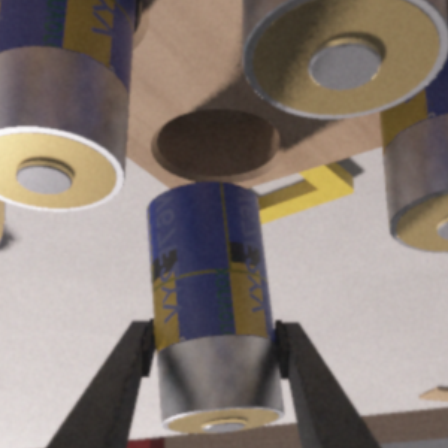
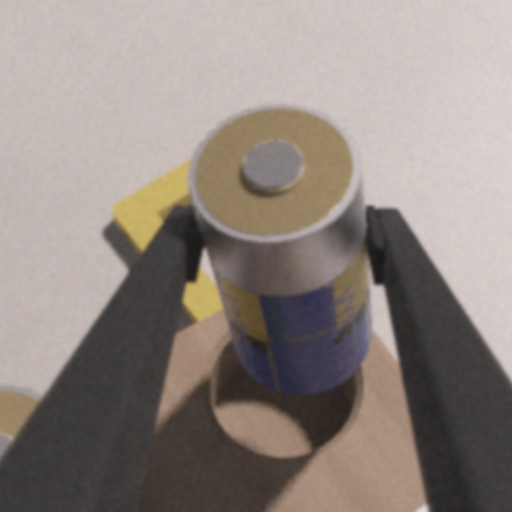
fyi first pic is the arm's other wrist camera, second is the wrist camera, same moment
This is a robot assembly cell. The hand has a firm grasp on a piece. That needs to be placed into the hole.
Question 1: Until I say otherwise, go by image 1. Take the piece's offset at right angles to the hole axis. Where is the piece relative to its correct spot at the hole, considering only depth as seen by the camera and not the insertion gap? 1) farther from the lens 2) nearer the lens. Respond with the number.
1

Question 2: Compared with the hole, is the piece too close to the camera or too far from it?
Too far

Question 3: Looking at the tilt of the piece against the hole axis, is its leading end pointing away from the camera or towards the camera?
Towards

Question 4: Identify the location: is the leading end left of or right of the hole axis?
Left

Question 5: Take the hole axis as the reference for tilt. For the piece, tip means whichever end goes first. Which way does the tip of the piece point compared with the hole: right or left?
Left

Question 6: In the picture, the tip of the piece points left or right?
left

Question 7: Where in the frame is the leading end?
(202, 207)

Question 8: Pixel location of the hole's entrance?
(218, 149)

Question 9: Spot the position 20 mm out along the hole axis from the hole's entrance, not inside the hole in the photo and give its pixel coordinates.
(217, 226)

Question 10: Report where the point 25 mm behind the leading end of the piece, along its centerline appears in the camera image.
(212, 309)

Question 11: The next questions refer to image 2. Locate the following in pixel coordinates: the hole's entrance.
(283, 382)

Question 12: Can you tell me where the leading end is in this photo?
(302, 330)

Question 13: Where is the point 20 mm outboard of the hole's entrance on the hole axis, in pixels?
(283, 337)

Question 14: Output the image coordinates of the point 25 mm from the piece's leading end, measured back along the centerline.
(289, 258)

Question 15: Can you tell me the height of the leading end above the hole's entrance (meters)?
0.0125

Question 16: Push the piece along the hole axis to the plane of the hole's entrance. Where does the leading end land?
(301, 359)

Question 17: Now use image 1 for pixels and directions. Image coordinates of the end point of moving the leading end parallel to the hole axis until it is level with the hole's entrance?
(203, 161)
